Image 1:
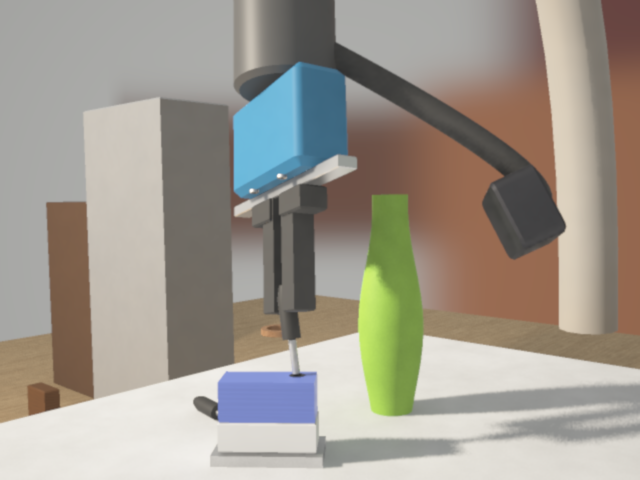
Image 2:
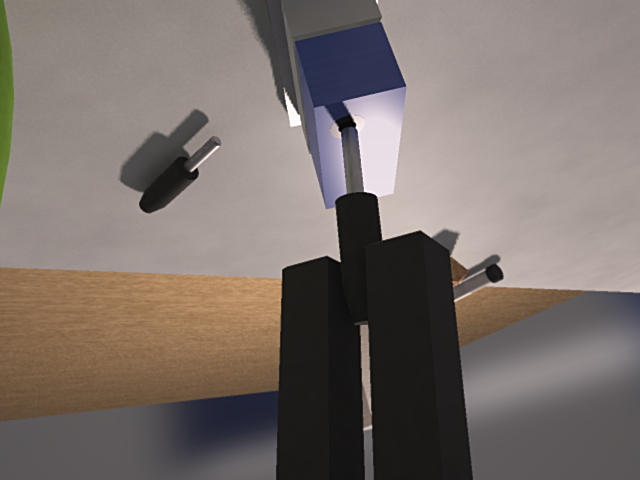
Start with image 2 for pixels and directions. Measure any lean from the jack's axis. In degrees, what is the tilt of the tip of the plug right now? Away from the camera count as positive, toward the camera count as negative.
-6°

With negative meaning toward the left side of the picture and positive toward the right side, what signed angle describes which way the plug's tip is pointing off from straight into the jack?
+10°
